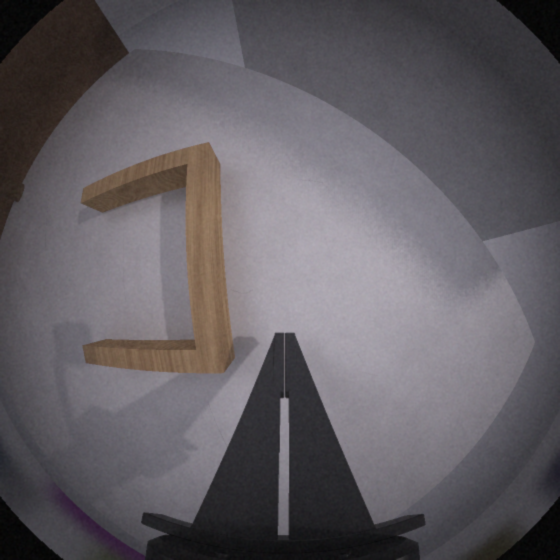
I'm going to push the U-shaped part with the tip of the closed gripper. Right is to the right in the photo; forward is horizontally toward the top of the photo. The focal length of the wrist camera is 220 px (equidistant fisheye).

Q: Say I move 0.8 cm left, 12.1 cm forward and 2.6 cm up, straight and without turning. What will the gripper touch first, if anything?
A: Nothing

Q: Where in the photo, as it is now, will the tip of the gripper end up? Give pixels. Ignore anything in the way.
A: [271, 138]

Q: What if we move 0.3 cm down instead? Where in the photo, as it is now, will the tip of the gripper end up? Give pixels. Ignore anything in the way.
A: [284, 335]

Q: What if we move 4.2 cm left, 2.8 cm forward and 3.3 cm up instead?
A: [200, 292]
